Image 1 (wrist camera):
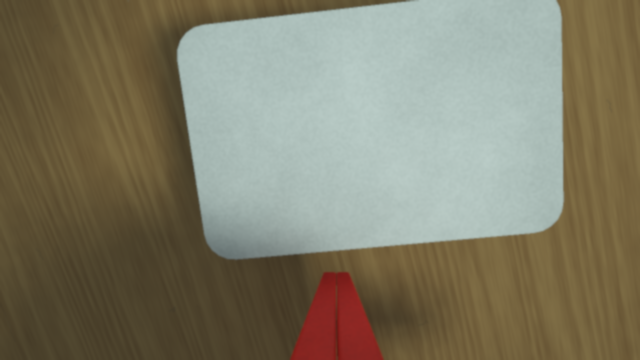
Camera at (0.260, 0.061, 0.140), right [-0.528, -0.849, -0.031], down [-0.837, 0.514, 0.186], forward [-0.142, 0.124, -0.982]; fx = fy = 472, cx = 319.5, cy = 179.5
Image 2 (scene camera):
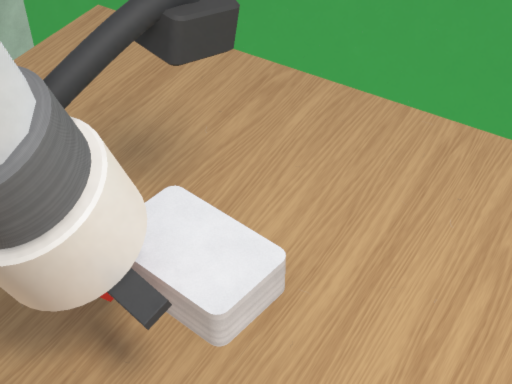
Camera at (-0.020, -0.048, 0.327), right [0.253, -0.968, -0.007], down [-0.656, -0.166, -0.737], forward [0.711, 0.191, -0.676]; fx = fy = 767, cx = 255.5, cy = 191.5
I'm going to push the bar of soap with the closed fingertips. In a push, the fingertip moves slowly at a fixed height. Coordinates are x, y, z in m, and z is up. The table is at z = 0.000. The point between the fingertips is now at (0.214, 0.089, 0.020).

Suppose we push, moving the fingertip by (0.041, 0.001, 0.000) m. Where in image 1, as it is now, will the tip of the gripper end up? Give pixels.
(249, 166)

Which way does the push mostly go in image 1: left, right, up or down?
up

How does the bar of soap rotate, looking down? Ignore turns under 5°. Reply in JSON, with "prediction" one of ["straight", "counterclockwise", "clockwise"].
{"prediction": "clockwise"}

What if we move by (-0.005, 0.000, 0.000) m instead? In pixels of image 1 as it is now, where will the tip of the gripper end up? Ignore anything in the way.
(346, 309)

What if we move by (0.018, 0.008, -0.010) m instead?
(280, 243)
